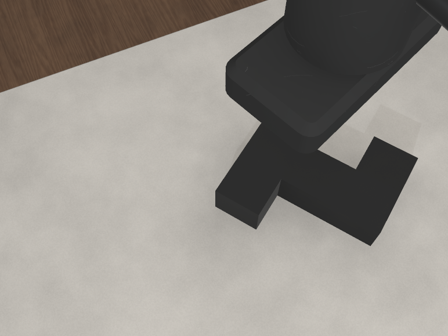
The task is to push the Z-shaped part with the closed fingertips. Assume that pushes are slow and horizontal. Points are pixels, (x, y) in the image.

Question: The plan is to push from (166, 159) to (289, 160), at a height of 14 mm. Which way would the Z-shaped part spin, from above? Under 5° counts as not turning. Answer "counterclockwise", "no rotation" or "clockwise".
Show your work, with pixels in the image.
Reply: In the image, it goes mostly right.
The center of mass is at (315, 182).
The push's line passes above the center of mass.
Pushing right, above the center of mass, turns it clockwise.
Answer: clockwise
